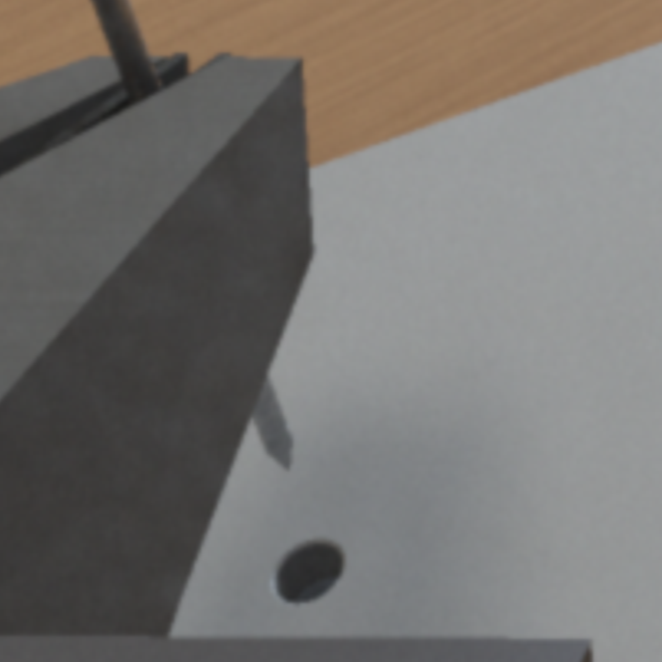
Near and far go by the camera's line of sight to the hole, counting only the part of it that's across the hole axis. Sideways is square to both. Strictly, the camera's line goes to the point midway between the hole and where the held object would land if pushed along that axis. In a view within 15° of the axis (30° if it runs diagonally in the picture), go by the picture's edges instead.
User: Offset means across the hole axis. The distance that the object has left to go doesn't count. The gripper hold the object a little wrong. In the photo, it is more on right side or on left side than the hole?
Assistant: Right side

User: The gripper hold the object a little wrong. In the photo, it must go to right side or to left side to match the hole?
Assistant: Left side
